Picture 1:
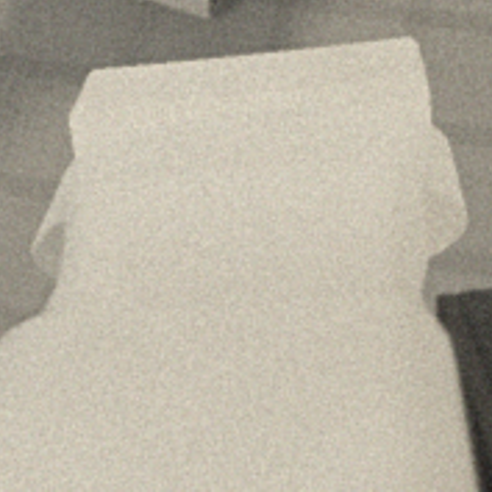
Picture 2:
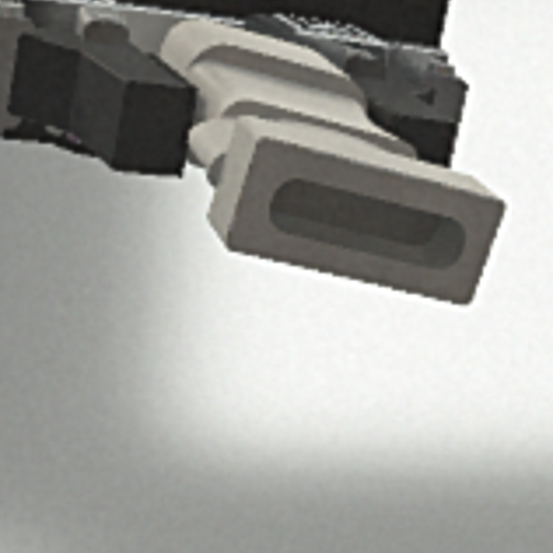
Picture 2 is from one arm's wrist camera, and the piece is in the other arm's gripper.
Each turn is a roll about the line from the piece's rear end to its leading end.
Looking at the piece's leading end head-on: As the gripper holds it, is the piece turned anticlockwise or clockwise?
clockwise
